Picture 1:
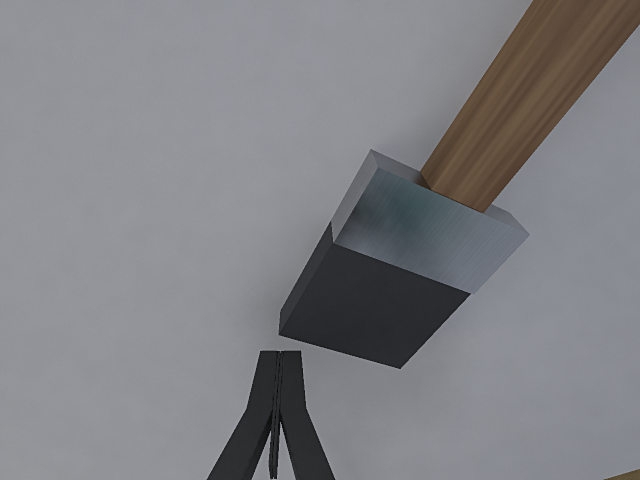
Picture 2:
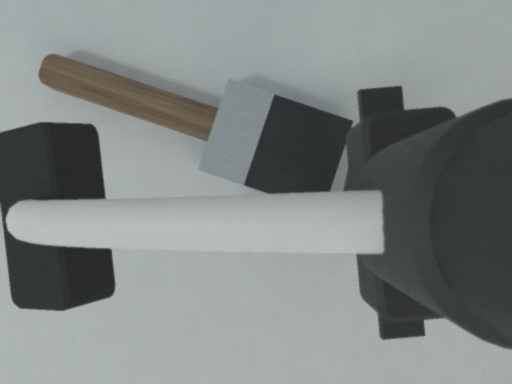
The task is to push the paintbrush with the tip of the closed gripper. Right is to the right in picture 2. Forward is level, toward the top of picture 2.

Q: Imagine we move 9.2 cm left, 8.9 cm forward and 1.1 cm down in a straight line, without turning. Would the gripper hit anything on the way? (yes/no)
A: yes
